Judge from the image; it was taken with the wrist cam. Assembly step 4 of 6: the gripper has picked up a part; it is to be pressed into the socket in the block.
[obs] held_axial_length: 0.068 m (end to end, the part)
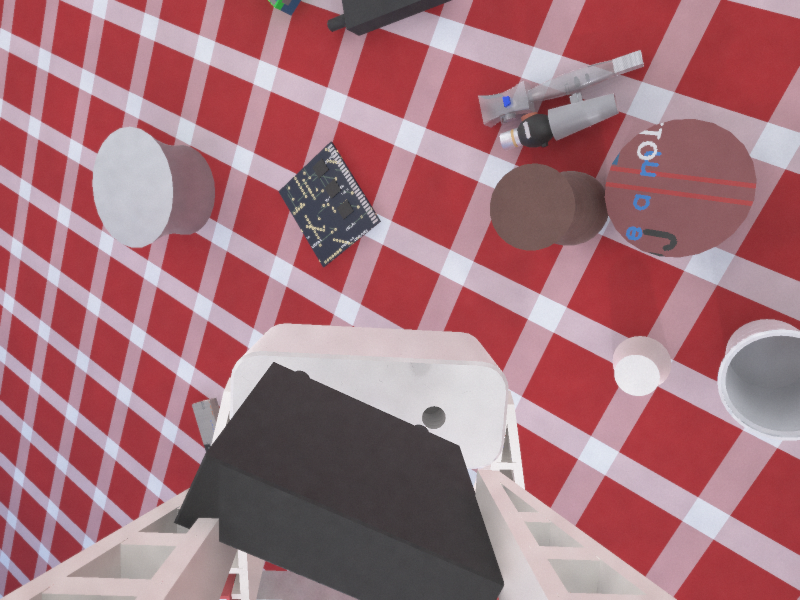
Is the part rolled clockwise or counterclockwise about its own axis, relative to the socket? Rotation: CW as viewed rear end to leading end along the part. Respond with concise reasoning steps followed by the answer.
Across its leading end, its midline runs from (289, 376) to (427, 438)
Matched to the socket, that would run from (282, 404) to (435, 411)
So it's rolled about 23° clockwise
Answer: Clockwise
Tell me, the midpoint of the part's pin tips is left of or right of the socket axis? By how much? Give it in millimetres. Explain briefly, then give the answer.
Leading end at (359, 407), socket at (372, 415)
Gap along the axis ≈ 9.0 mm
Pushed straight in, it lands at (360, 397)
Its miss has a component of 13.1 px left
Scale that way ≈ 3.46 px/mm
Offset = 13.1 / 3.46 = 3.8 mm
Answer: Left, 3.8 mm
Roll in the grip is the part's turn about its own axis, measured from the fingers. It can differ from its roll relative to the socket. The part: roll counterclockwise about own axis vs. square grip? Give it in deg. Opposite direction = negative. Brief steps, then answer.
Across its leading end, its midline runs from (289, 376) to (427, 438)
Square in the fingers, that would run from (282, 404) to (435, 411)
So it's rolled about 23° clockwise
Answer: -23
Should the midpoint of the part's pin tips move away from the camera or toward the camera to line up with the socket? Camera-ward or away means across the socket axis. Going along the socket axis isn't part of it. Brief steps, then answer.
Leading end at (359, 407), socket at (372, 415)
Gap along the axis ≈ 9.0 mm
Pushed straight in, it lands at (360, 397)
Its miss has a component of 16.6 px toward the camera
Scale that way ≈ 3.33 px/mm
Offset = 16.6 / 3.33 = 5.0 mm
Answer: Away
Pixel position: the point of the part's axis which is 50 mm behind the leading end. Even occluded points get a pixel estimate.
(349, 498)
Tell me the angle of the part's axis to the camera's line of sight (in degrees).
19°
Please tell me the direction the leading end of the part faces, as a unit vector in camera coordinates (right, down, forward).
[-0.03, -0.15, 0.99]
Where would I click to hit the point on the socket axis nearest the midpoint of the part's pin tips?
(372, 426)
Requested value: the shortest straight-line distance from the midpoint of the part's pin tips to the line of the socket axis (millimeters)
6.3 mm
